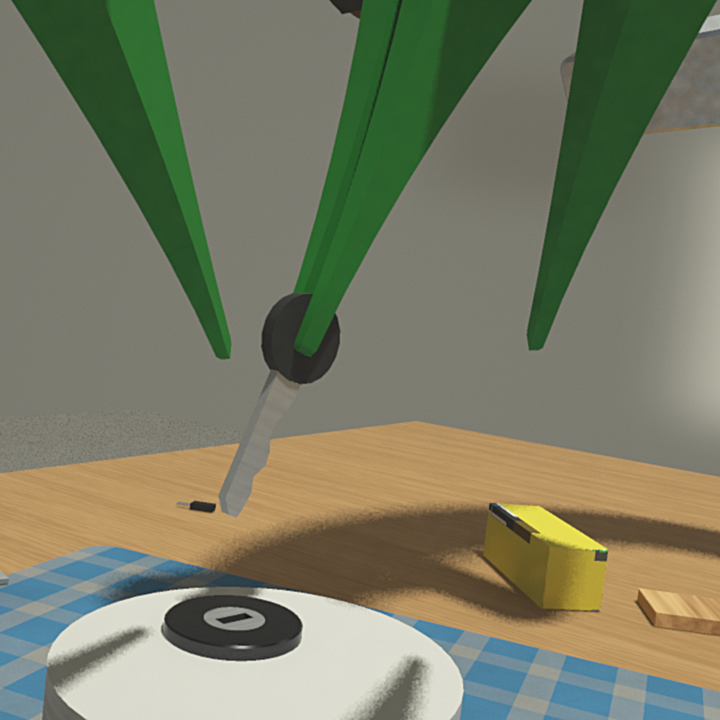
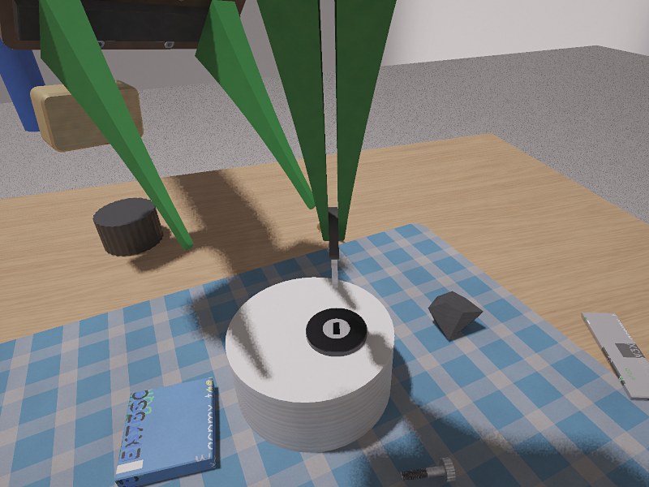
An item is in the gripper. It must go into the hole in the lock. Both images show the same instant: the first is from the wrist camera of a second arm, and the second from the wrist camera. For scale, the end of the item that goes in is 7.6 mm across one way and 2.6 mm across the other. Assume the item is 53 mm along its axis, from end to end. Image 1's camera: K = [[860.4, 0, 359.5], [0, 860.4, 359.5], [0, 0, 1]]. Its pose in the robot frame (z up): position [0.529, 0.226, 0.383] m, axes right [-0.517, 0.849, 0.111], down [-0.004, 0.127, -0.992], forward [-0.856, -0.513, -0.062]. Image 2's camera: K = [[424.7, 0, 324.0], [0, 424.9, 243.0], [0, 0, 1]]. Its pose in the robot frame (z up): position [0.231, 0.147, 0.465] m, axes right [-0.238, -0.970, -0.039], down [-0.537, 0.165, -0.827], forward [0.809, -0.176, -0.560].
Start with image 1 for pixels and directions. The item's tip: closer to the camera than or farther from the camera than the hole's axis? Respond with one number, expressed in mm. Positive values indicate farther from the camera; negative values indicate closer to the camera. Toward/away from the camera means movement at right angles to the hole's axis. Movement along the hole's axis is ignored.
-2.7

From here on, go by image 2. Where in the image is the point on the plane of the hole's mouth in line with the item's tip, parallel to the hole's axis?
[336, 322]

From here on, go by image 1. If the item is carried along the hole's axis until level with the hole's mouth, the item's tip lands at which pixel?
[218, 622]

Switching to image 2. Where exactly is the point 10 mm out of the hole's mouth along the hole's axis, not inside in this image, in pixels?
[335, 313]

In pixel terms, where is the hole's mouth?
[336, 328]

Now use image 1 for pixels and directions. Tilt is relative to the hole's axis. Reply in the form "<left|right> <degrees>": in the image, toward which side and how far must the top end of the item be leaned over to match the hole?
left 17

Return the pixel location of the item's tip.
[229, 514]

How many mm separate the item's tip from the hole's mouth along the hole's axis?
24.1 mm

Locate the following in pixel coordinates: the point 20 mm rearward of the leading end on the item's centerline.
[264, 430]

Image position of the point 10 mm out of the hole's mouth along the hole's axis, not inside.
[239, 574]

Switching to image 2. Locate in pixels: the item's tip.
[335, 285]

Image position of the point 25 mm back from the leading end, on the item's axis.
[334, 257]

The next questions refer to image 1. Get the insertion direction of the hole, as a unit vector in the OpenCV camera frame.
[-0.11, 0.99, 0.06]

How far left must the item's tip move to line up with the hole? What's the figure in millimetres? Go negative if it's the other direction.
-3.5

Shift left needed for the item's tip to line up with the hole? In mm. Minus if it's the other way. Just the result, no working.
-3.5

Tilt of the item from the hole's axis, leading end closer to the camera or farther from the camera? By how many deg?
14° closer

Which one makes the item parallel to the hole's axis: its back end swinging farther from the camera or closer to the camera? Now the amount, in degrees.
14° closer

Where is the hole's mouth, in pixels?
[234, 618]
